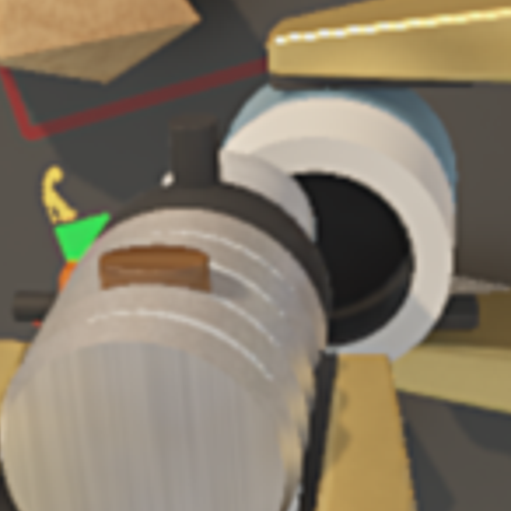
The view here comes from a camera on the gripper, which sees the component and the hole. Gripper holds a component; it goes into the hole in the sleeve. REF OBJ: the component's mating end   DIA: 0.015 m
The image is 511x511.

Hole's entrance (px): (318, 261)
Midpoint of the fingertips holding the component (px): (187, 368)
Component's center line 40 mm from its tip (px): (151, 443)
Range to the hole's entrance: 16.0 cm
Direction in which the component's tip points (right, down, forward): [0.09, -0.28, 0.96]
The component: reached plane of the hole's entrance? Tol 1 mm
No
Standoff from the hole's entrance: 5 mm
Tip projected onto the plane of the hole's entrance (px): (239, 206)
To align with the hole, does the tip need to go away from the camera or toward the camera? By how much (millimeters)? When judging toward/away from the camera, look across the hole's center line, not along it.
Away, 3 mm
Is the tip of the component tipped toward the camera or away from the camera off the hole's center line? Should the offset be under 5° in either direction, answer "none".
none
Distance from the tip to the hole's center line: 9 mm
